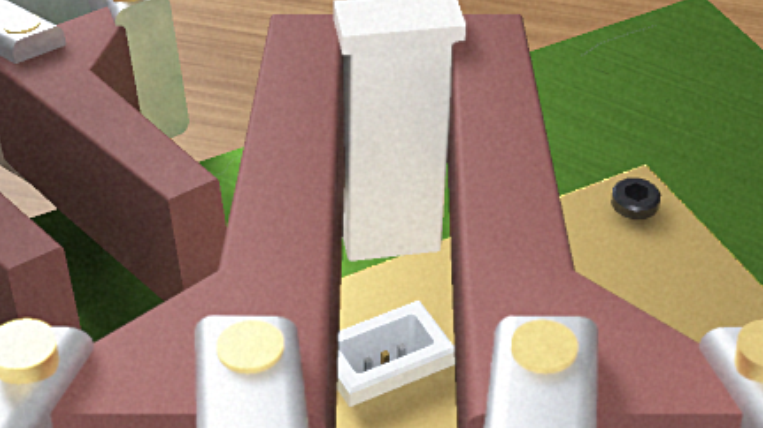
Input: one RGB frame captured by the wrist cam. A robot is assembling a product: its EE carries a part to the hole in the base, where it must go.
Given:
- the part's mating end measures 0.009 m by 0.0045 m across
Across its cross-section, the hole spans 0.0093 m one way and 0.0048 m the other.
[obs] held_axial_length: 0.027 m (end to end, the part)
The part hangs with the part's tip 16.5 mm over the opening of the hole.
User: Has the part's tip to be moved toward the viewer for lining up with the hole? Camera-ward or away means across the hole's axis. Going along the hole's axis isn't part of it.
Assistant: no
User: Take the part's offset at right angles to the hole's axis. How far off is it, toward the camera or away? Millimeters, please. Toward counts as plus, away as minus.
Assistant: +1.8 mm
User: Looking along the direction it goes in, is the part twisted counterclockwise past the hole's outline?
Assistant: No.
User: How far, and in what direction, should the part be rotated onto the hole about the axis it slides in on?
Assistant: 19 degrees counterclockwise
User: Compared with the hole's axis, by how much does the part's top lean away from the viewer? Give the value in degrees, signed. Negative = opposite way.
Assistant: 0
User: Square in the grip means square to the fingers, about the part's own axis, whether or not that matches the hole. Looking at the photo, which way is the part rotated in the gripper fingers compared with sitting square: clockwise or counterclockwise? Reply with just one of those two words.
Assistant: counterclockwise
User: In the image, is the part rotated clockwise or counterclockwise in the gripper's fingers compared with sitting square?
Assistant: counterclockwise
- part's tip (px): (390, 241)
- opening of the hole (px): (385, 343)
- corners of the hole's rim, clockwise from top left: (334, 343), (413, 312), (436, 343), (356, 375)
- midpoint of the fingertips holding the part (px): (396, 89)
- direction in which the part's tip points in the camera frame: [-0.03, 0.74, 0.67]
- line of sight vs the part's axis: 45 degrees
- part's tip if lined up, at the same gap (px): (389, 228)
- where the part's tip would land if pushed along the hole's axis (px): (386, 356)
